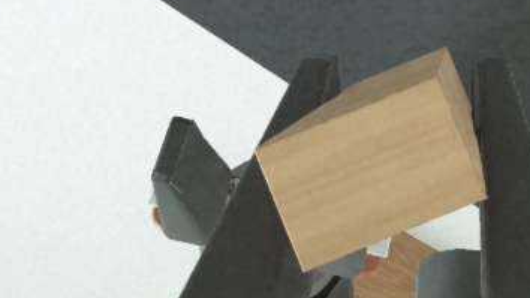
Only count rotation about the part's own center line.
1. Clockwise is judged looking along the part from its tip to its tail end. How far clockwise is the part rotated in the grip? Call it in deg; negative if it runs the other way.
22
